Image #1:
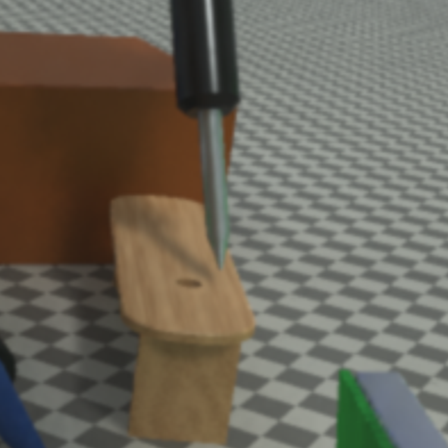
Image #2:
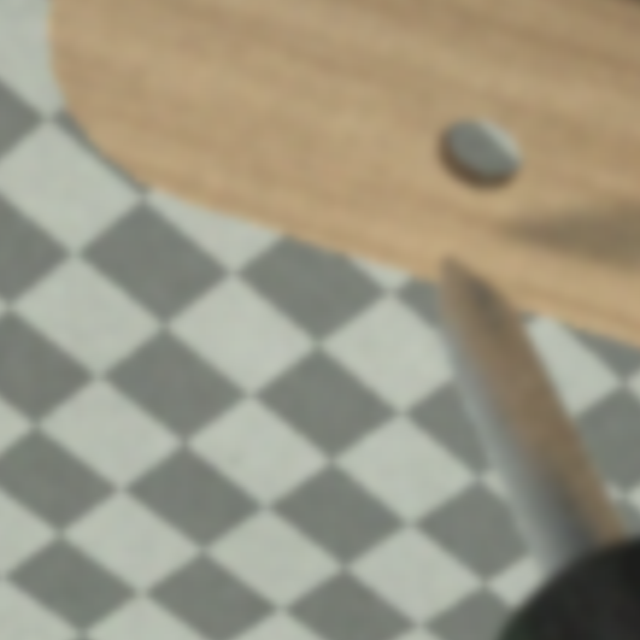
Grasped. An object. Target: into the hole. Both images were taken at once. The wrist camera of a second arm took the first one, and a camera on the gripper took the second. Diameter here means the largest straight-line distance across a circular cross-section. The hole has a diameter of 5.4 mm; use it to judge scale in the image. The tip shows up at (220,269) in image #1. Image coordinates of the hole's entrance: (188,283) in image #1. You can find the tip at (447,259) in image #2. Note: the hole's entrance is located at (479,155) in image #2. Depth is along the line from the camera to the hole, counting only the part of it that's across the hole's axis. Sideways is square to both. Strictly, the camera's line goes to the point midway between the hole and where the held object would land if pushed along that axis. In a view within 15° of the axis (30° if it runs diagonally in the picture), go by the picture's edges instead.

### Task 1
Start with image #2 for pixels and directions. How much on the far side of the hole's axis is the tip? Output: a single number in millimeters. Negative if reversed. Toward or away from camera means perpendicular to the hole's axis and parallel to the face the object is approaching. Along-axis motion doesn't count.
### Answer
5.9
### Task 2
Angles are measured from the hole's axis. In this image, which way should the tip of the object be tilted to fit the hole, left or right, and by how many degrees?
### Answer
Right, 28 degrees
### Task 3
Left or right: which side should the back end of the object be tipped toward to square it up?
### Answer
Left
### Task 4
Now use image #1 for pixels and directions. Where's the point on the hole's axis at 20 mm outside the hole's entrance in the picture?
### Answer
(201,190)
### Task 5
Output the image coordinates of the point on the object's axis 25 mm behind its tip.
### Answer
(212,153)
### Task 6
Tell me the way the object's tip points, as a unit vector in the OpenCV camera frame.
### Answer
[0.05, 0.98, -0.17]
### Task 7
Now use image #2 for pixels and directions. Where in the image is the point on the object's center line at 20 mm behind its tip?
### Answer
(535,446)
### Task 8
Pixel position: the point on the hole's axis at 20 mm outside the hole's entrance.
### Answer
(359,339)
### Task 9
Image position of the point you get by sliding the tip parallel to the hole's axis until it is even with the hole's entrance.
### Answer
(464,230)
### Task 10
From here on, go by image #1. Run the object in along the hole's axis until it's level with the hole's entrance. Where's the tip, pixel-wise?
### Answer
(218,285)
